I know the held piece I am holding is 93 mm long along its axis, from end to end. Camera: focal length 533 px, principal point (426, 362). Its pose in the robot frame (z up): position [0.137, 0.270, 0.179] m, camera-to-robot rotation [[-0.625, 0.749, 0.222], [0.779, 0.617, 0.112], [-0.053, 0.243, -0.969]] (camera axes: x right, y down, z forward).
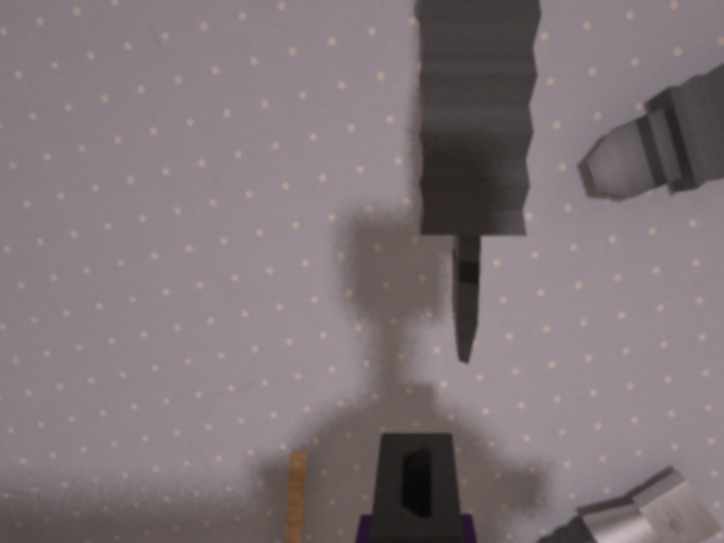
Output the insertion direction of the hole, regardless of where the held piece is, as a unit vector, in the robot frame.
[0.78, 0.60, -0.18]
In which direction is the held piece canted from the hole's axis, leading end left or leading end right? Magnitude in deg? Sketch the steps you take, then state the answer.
Leading end at (461, 354)
50 mm back along its center line: (470, 60)
If it were straight, that would be at (474, 56)
The difference has a component of 3.3 px left
At about 6.39 px/mm, that's 3.3 / 6.39 = 0.5 mm
Its rear end leans asin(0.5 / 50) = 1° that way, so its leading end points right
Answer: 1 degree right
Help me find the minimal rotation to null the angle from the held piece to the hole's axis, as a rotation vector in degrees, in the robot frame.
[-3, 3, -1]
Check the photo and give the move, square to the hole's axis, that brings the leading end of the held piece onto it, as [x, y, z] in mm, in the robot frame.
[5.9, -5.8, 6.2]
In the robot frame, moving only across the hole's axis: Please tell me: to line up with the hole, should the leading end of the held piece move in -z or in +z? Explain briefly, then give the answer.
Move right ≈ -8.4 mm, along [-0.61, 0.79, -0.02]
Move away from the camera ≈ -6.1 mm, along [-0.13, -0.13, -0.98]
z: -8.4 × -0.02 + -6.1 × -0.98 = 6.1 mm
Answer: +z
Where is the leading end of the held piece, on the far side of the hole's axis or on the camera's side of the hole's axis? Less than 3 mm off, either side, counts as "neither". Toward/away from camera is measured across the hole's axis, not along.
Far side
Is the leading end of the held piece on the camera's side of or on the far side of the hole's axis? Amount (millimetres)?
6.1 mm to the far side
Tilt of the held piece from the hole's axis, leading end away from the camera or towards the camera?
Towards
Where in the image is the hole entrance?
(416, 477)
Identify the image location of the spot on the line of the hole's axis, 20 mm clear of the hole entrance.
(416, 389)
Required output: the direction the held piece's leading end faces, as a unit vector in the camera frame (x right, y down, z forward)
[0.00, 0.94, 0.35]
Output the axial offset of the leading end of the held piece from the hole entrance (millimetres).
24.5
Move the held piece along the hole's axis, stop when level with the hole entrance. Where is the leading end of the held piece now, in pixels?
(457, 460)
